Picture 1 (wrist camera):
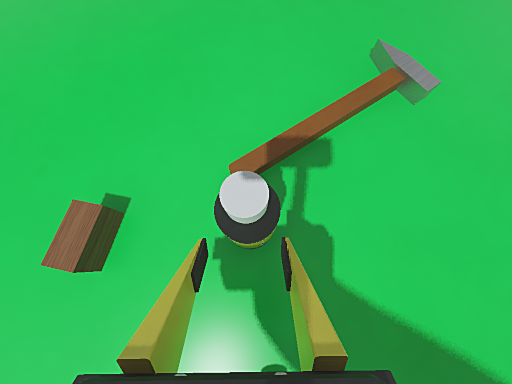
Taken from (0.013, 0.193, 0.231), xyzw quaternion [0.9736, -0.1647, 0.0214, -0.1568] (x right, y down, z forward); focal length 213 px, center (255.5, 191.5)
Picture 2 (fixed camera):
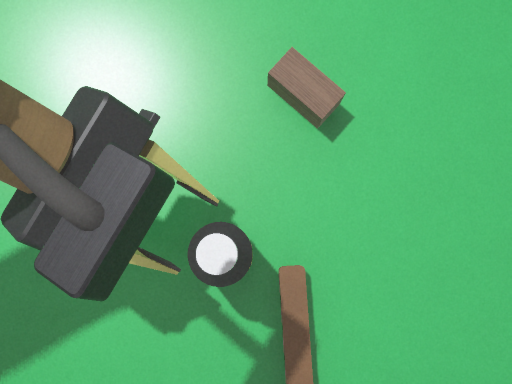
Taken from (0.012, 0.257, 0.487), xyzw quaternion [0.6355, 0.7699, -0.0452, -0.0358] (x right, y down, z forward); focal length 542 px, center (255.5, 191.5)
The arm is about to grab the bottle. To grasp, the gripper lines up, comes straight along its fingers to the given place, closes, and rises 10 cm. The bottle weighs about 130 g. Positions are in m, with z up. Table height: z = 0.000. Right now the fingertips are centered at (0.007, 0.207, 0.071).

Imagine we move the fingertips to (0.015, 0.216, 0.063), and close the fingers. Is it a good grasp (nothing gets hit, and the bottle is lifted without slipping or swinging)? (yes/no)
yes
